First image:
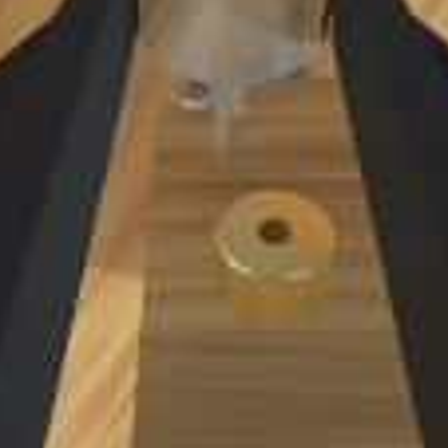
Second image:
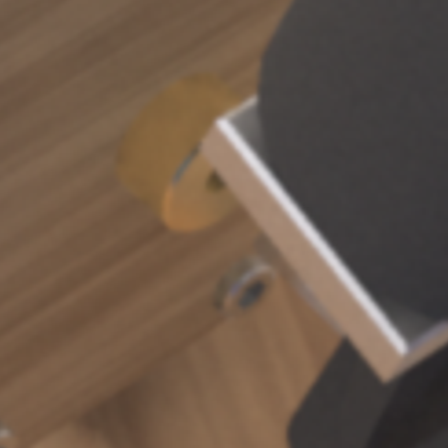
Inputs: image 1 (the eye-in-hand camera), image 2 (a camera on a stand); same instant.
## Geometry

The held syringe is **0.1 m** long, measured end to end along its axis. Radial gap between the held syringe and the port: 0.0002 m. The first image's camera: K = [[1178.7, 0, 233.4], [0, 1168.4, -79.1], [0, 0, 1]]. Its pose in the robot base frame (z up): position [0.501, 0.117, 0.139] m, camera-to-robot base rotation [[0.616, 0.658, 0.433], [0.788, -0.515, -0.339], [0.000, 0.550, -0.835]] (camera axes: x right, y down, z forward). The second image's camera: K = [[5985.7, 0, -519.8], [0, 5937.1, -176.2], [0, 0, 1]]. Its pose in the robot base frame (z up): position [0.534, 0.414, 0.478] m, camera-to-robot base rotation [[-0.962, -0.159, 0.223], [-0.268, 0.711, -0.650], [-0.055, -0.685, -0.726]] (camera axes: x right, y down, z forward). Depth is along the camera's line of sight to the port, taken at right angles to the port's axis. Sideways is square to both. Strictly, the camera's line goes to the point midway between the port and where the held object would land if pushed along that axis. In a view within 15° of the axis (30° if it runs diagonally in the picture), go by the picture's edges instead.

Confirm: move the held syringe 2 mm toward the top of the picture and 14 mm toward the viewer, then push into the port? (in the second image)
Yes. It's already straight, so go ahead.
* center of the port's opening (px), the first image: [274, 231]
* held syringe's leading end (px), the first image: [228, 150]
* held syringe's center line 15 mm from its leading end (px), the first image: [231, 58]
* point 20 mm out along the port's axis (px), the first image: [279, 103]
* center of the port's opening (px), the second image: [221, 176]
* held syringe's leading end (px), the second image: [264, 237]
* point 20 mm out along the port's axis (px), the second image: [365, 306]
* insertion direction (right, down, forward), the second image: [-0.59, -0.57, 0.58]
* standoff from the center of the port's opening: 1 mm
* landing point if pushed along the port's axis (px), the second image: [260, 233]
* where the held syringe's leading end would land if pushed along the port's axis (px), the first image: [228, 154]
